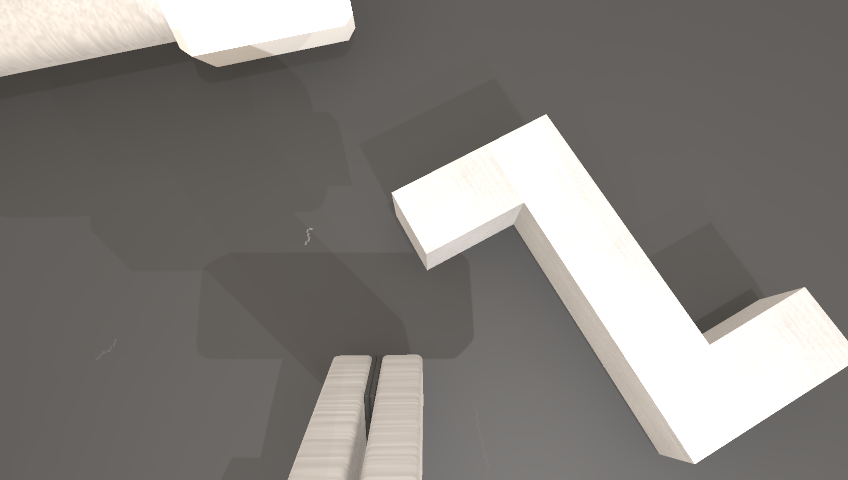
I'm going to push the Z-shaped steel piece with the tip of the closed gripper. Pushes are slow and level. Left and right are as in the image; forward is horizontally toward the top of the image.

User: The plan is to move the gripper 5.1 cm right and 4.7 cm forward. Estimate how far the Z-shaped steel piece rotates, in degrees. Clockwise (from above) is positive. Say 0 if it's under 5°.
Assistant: 26

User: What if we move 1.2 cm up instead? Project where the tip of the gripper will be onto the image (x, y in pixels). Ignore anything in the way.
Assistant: (374, 378)
